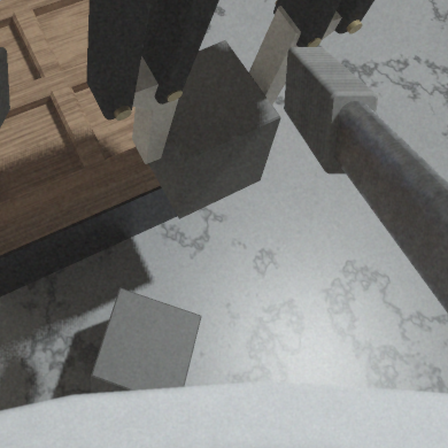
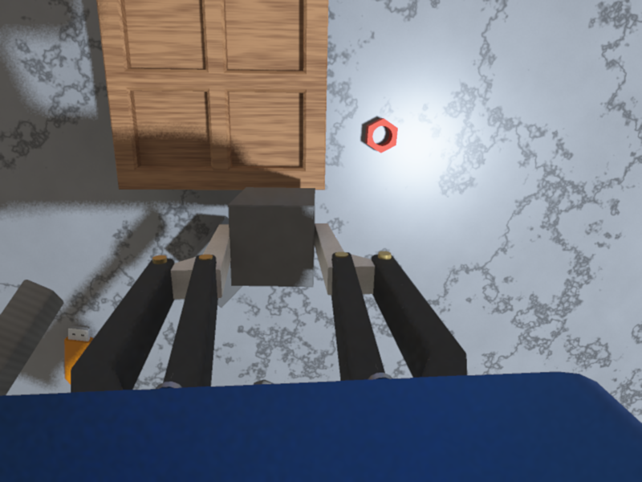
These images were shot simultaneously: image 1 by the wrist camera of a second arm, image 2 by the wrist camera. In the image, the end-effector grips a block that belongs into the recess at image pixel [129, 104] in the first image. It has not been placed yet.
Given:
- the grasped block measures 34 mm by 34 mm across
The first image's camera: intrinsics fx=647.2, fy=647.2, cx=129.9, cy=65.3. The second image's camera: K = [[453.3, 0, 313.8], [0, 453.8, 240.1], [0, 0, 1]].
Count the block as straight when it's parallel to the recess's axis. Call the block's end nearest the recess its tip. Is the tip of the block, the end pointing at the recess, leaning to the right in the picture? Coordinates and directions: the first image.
Yes
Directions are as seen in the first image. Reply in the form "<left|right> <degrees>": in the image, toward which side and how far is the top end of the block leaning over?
left 4
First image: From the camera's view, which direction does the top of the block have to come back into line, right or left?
Right
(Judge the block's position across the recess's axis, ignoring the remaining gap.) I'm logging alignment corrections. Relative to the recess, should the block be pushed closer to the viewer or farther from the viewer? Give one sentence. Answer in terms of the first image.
It should be pushed farther from the viewer.
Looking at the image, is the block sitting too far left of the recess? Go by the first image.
No
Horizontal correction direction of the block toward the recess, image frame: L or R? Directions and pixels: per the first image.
L
